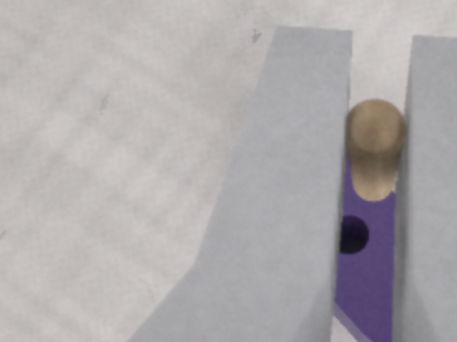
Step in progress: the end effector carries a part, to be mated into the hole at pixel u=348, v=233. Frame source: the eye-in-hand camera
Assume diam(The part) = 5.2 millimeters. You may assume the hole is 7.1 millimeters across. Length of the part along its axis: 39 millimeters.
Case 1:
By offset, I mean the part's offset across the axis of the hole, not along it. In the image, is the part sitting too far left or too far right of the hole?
Right

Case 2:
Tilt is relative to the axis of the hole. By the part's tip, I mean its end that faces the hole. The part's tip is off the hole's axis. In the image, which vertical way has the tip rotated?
Up

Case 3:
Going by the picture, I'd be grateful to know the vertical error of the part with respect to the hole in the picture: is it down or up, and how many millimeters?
Down, 4.1 mm
